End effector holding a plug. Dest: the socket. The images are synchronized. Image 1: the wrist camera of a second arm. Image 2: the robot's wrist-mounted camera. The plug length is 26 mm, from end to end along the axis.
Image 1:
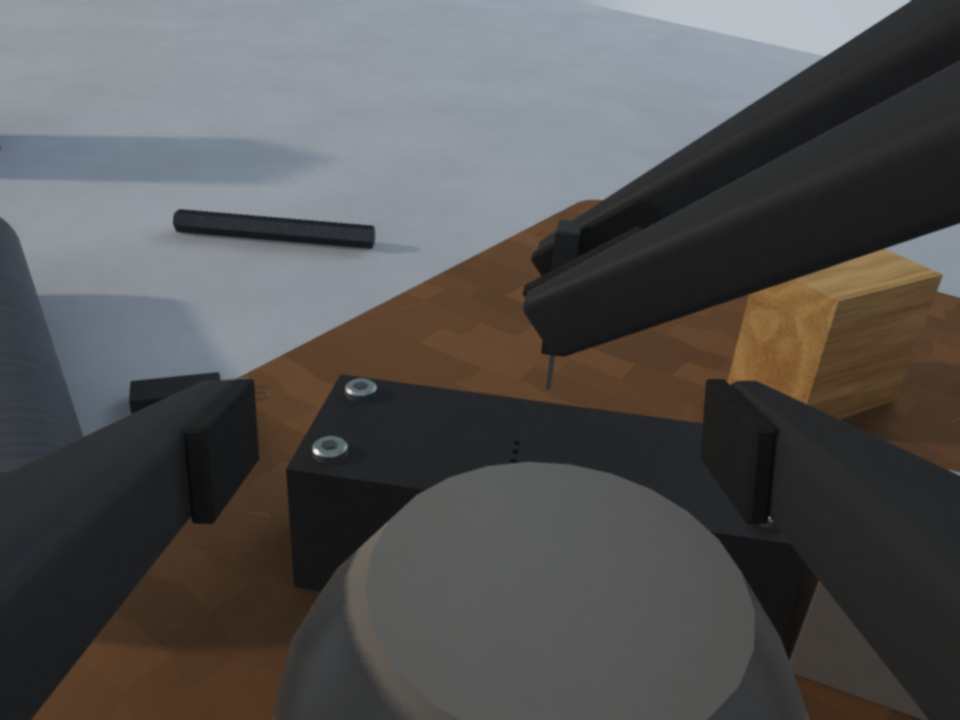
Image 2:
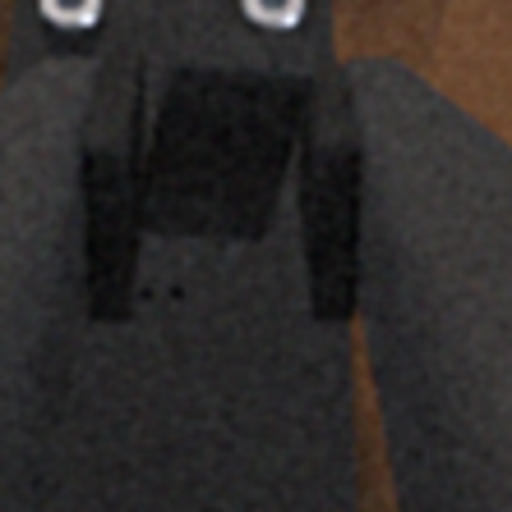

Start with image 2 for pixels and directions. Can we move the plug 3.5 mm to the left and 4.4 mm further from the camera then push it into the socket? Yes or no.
No. Tilt the plug's back end 8° to the left, pivoting on its tip. Then make that move, and push it straight in.
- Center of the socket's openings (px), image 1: [515, 451]
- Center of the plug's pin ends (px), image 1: [549, 382]
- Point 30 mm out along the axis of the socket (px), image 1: [532, 289]
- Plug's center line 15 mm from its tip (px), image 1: [560, 295]
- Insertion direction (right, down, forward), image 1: [-0.06, 0.86, 0.51]
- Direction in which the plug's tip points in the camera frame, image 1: [-0.08, 0.92, 0.38]
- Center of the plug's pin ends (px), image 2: [189, 263]
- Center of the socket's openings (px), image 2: [145, 293]
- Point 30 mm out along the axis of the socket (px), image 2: [127, 70]
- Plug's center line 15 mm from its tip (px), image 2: [219, 149]
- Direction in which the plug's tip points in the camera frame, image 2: [-0.14, 0.63, 0.77]
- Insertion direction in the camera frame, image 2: [0.00, 0.63, 0.77]
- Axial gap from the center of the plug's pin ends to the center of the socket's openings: 11.9 mm
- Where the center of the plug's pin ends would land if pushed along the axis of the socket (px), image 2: [192, 338]
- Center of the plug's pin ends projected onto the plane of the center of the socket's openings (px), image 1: [542, 441]
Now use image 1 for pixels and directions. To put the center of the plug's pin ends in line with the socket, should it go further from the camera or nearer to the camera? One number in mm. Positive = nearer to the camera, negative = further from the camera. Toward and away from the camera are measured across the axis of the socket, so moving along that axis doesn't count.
3.7
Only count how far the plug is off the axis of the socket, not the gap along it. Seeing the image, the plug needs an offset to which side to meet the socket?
The left
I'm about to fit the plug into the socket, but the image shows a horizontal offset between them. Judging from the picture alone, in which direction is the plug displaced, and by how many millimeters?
Right, 4.3 mm.
